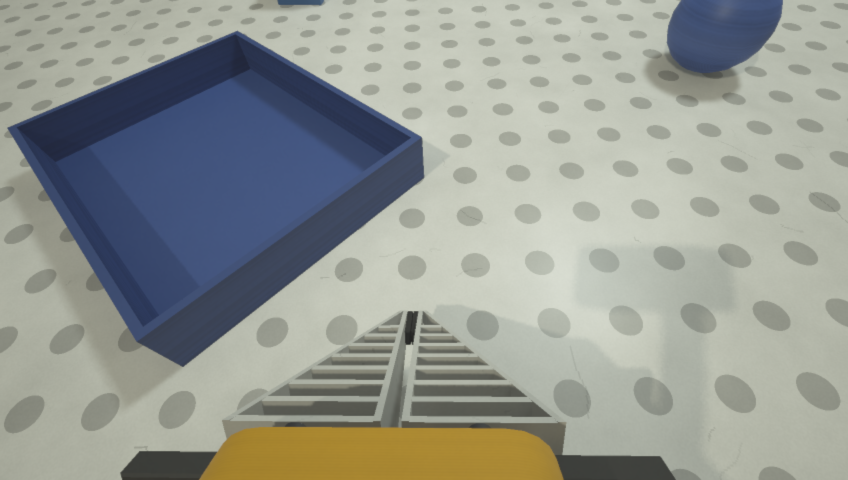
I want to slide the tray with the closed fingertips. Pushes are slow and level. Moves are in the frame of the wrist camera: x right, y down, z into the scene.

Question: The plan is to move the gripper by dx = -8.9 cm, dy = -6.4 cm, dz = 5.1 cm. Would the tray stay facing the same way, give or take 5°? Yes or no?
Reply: Yes

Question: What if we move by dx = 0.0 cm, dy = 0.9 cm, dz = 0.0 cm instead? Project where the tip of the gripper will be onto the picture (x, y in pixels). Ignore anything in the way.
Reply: [413, 340]
